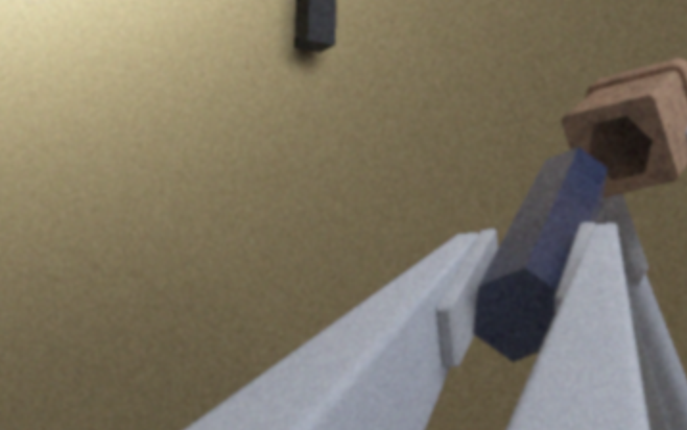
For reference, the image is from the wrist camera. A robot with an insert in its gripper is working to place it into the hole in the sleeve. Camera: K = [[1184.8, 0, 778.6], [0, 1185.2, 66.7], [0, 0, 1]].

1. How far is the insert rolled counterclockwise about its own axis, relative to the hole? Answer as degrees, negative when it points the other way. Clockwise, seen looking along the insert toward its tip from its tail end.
5
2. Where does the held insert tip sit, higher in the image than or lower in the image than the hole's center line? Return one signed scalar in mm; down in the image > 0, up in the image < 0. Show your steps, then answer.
Tip at [573, 181], hole at [619, 148]
Gap along the axis ≈ 13.3 mm
Pushed straight in, it lands at [595, 159]
Its miss has a component of 11.7 px down in the image
Scale that way ≈ 4.96 px/mm
Offset = 11.7 / 4.96 = 2.4 mm
Answer: 2.4
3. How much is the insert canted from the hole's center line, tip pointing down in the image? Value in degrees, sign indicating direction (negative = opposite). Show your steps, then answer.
Tip at [573, 181]
50 mm back along its center line: [535, 274]
If it were straight, that would be at [461, 293]
The difference has a component of 20.1 px up in the image
At about 6.6 px/mm, that's 20.1 / 6.6 = 3.0 mm
Its tail end leans asin(3.0 / 50) = 3° that way, so its tip points down in the image
Answer: 3
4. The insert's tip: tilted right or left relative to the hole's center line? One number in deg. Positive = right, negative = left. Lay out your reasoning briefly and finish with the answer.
Tip at [573, 181]
50 mm back along its center line: [535, 274]
If it were straight, that would be at [461, 293]
The difference has a component of 72.1 px right
At about 6.75 px/mm, that's 72.1 / 6.75 = 10.7 mm
Its tail end leans asin(10.7 / 50) = 12° that way, so its tip points left
Answer: -12
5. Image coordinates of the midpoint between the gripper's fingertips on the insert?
[540, 251]
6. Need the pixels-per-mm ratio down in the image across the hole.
5.0
